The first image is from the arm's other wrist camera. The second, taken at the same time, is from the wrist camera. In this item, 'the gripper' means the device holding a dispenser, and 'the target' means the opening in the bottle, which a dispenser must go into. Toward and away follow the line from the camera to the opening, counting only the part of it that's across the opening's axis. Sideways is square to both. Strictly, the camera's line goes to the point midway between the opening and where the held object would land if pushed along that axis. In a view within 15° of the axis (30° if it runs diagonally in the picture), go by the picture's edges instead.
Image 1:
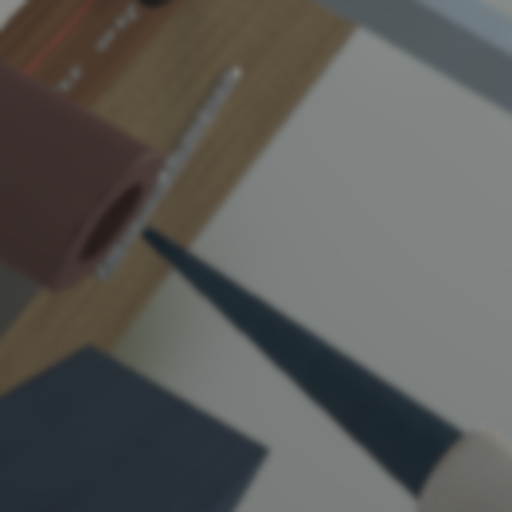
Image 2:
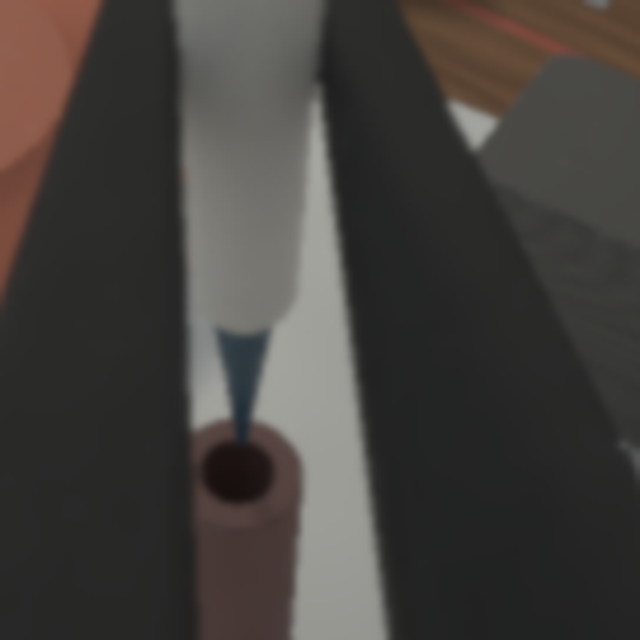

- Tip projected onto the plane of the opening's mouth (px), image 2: [241, 452]
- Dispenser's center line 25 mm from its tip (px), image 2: [243, 346]

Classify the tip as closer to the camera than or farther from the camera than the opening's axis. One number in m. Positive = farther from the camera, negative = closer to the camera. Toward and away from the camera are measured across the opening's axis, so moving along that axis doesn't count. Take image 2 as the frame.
0.002

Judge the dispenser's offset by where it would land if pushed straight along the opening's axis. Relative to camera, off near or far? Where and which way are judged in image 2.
Far
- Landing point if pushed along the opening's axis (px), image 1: [123, 218]
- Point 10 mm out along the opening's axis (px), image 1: [202, 275]
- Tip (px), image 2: [241, 438]
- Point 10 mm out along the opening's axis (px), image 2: [238, 416]
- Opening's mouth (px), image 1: [111, 222]
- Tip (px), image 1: [145, 231]

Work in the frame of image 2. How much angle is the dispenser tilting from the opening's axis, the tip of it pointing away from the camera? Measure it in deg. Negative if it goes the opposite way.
14.7
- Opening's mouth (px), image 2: [237, 471]
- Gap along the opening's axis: 0.003 m
